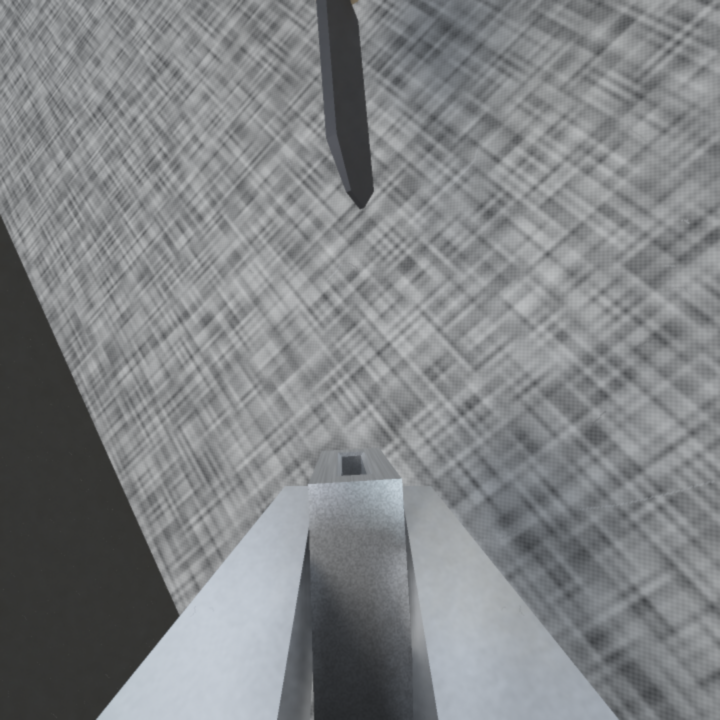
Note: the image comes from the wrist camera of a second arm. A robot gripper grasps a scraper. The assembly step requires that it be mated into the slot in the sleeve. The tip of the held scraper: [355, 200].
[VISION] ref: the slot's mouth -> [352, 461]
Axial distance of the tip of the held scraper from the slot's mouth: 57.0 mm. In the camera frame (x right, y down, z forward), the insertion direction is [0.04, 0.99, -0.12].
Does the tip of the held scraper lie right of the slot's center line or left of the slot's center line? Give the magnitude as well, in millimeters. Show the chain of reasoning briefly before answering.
Leading end at [355, 200], slot at [352, 461]
Gap along the axis ≈ 57.0 mm
Pushed straight in, it lands at [367, 462]
Its miss has a component of 15.1 px right
Scale that way ≈ 4.86 px/mm
Offset = 15.1 / 4.86 = 3.1 mm
=> 3.1 mm right

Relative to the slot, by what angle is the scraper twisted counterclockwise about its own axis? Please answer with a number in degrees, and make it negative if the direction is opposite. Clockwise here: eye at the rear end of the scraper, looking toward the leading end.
-27

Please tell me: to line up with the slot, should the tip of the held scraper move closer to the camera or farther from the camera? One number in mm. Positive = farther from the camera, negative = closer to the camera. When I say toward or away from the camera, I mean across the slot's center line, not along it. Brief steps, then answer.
Leading end at [355, 200], slot at [352, 461]
Gap along the axis ≈ 57.0 mm
Pushed straight in, it lands at [367, 462]
Its miss has a component of 1.6 px closer to the camera
Scale that way ≈ 0.95 px/mm
Offset = 1.6 / 0.95 = 1.7 mm
=> 1.7

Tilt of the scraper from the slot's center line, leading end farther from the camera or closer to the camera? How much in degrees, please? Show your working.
If it were straight, the scraper would be seen about 123° from end-on
It's seen about 124° from end-on
Its rear end leans 124 - 123 = 1° farther from the camera, so its leading end points closer to the camera
=> 1 deg closer

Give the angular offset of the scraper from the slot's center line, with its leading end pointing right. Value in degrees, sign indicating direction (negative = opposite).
2

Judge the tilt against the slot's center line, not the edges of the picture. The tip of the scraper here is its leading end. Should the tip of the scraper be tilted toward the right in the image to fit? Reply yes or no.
no
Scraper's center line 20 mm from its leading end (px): [349, 121]
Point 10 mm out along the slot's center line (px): [350, 413]
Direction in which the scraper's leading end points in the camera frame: [0.08, 0.99, -0.14]
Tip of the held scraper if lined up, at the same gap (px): [342, 205]
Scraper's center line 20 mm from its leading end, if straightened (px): [351, 119]
